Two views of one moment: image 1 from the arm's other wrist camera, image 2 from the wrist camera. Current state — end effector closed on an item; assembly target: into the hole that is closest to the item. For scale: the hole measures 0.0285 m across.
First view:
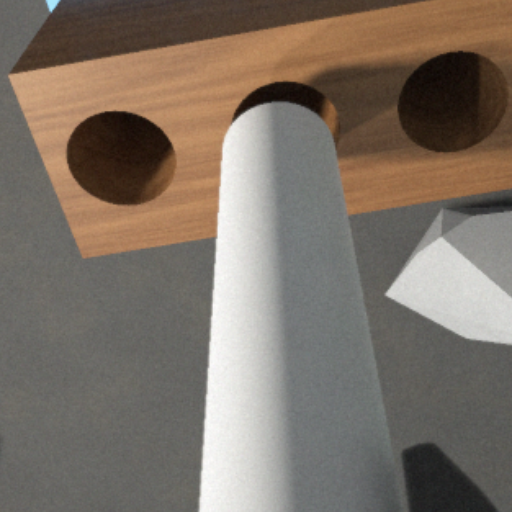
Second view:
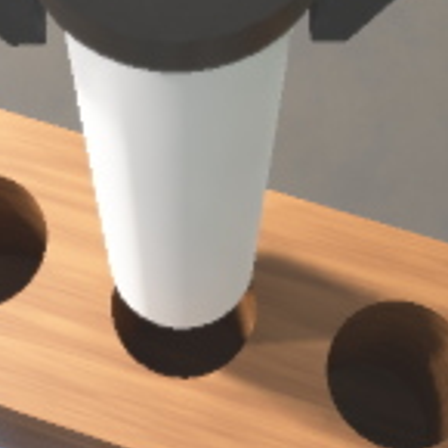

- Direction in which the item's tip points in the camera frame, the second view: [0.02, 0.44, 0.90]
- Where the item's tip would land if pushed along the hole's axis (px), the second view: (182, 283)
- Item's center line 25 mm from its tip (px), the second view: (181, 215)
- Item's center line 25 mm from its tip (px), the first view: (282, 209)
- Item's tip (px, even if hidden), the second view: (182, 257)
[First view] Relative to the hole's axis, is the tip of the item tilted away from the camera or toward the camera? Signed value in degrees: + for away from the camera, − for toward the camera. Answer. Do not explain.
-1
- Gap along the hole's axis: 17.0 mm
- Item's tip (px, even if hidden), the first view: (278, 151)
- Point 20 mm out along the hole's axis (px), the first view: (288, 171)
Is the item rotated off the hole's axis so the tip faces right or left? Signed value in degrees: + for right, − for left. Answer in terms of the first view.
0
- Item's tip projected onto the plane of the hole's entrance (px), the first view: (277, 119)
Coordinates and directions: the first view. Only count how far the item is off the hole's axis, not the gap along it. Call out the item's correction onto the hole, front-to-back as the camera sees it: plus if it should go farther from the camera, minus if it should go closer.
+3.9 mm
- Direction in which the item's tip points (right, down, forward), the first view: [-0.05, -0.56, 0.82]
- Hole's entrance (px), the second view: (183, 305)
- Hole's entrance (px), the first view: (285, 132)
